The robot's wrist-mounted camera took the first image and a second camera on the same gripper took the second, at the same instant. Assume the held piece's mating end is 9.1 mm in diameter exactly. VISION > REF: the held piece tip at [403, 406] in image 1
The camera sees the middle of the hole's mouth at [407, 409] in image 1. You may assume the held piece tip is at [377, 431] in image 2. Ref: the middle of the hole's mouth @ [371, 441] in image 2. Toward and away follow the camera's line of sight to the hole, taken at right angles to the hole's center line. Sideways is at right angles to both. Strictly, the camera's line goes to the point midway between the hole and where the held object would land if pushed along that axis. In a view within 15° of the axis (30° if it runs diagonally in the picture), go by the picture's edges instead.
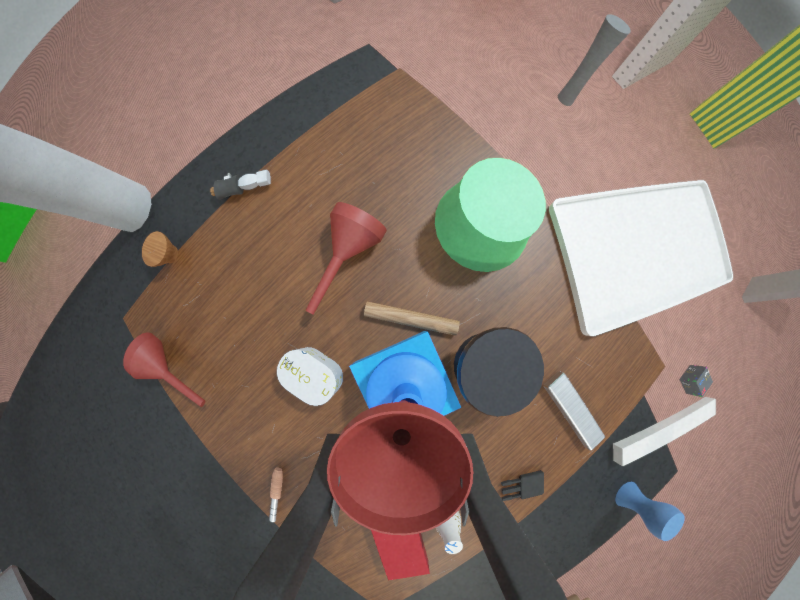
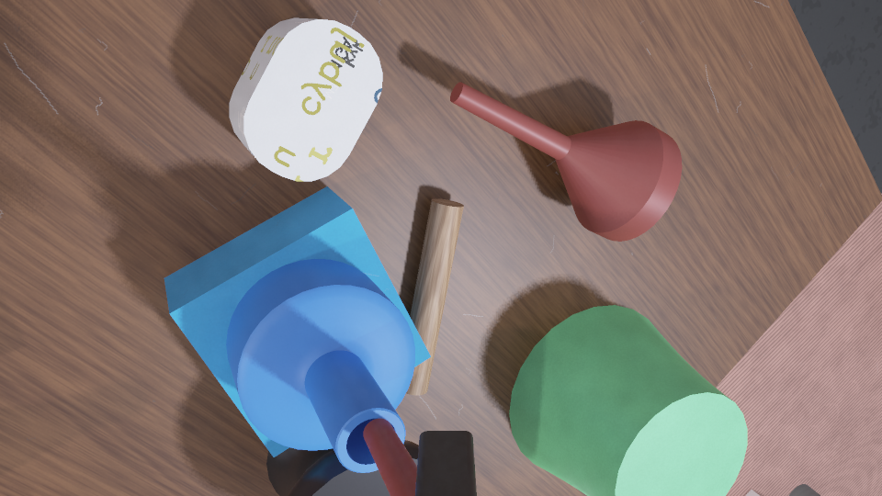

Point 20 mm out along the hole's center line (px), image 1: [408, 418]
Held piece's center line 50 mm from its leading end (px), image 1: [401, 439]
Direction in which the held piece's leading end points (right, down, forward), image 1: [0.02, 0.04, 1.00]
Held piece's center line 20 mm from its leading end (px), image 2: [402, 477]
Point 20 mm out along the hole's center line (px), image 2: [398, 488]
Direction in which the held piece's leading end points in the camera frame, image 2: [-0.36, -0.28, 0.89]
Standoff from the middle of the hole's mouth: 0 mm
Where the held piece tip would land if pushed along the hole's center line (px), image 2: [377, 431]
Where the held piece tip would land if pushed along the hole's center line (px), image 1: [403, 406]
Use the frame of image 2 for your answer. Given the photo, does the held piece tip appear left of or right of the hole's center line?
Right
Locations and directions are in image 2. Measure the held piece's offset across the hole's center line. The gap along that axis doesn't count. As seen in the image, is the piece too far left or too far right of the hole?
Too far right
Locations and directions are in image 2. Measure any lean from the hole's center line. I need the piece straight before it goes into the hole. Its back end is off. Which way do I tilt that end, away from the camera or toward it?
Away from the camera.
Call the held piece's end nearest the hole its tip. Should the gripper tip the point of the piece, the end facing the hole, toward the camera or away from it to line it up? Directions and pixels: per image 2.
Toward the camera
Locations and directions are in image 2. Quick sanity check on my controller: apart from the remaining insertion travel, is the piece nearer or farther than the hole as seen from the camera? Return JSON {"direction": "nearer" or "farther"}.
{"direction": "nearer"}
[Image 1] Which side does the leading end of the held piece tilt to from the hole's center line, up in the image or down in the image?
Up
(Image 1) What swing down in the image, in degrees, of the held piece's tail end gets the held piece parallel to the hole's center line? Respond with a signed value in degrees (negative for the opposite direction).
-2
